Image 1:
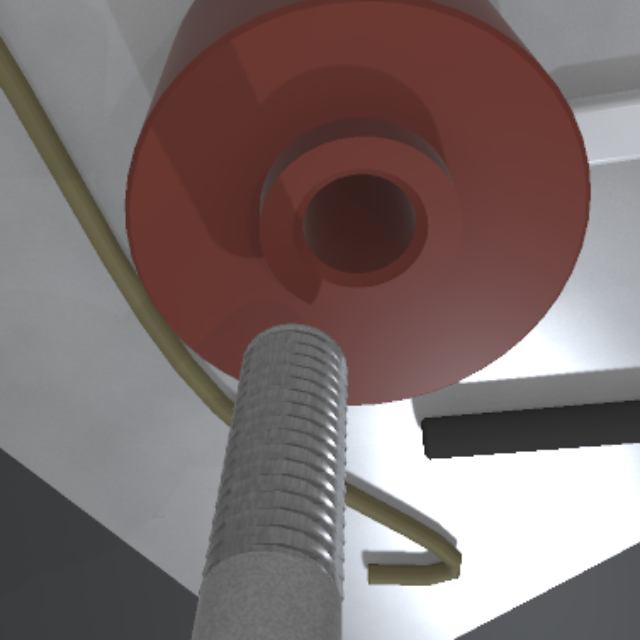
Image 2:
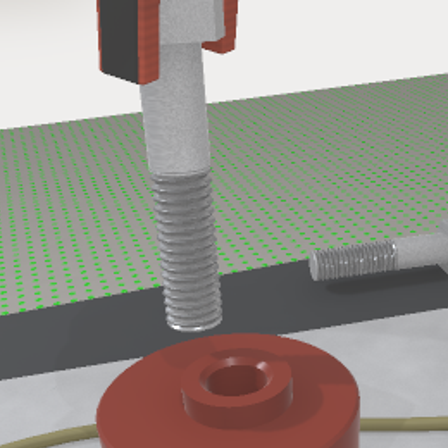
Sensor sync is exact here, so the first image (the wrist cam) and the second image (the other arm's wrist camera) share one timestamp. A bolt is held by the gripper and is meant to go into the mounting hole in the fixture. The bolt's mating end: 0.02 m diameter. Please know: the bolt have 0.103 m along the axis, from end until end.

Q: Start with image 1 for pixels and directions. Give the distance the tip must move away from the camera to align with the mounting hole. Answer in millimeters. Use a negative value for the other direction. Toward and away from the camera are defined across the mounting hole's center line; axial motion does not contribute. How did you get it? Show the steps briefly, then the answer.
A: Image 1: tip at (294,364), mounting hole at (360,230)
Image 2: tip at (194,321), mounting hole at (236,375)
Let g be the gap along the axis, d the offset away from image 1's camera, and s the offset to the right in image 1
s ≈ -14.0 mm
In image 1 it looks 22.7 mm out along the axis: 0.48 g + 0.87 d + 0.08 s = 22.7
In image 2 it looks 20.5 mm out along the axis: 0.85 g + 0.25 d - 0.46 s = 20.5
Solving: g = 10.1 mm, d = 21.8 mm
So: -21.8
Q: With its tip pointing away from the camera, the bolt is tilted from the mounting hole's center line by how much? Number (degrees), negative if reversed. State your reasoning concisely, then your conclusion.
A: Tip at (294,364)
50 mm back along its center line: (272,587)
If it were straight, that would be at (299,585)
The difference has a component of 1.4 px away from the camera
At about 5.04 px/mm, that's 1.4 / 5.04 = 0.3 mm
Its back end leans asin(0.3 / 50) = 0° that way
So: 0
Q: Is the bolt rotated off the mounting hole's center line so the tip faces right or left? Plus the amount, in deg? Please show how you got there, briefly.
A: Tip at (294,364)
50 mm back along its center line: (272,587)
If it were straight, that would be at (299,585)
The difference has a component of 27.1 px left
At about 7.24 px/mm, that's 27.1 / 7.24 = 3.7 mm
Its back end leans asin(3.7 / 50) = 4° that way, so its tip points right
So: 4 deg right
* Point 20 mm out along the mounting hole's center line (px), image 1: (369,288)
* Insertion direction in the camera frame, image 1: [0.03, -0.48, 0.88]
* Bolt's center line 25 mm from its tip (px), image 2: (188,252)
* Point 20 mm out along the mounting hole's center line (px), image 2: (230,322)
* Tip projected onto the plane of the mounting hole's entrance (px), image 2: (198,346)
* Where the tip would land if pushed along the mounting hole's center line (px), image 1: (294,332)
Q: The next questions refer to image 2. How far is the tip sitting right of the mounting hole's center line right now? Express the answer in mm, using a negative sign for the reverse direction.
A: -11.7
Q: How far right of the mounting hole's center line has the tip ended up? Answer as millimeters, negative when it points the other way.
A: -11.7
